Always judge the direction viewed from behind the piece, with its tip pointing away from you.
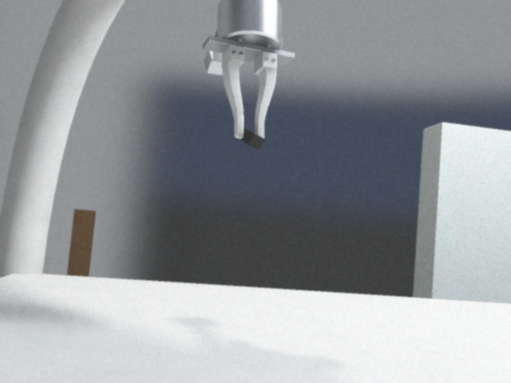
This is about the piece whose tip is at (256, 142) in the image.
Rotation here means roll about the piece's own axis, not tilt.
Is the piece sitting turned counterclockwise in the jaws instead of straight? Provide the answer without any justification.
yes

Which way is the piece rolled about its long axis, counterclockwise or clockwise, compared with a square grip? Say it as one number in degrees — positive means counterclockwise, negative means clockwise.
18
